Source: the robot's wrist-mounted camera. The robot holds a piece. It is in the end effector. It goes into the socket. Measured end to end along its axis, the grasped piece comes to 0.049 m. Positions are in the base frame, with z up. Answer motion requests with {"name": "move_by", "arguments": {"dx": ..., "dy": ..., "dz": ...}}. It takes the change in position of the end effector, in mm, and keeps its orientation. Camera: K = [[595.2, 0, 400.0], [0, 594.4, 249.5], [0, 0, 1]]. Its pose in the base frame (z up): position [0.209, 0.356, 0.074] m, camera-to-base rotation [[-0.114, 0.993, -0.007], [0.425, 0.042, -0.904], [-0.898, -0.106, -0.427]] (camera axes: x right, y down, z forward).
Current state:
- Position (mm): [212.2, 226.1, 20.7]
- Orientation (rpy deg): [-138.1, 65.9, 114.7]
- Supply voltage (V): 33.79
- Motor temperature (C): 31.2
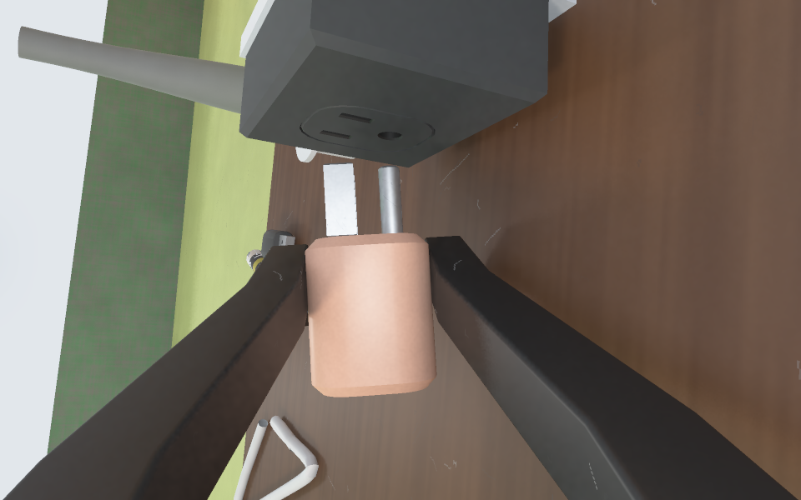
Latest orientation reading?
[-138.1, 65.9, 114.7]

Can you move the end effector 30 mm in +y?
{"name": "move_by", "arguments": {"dx": 0.0, "dy": 30.0, "dz": 0.0}}

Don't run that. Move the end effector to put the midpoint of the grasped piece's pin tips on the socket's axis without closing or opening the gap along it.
{"name": "move_by", "arguments": {"dx": 0.1, "dy": -0.5, "dz": -0.8}}
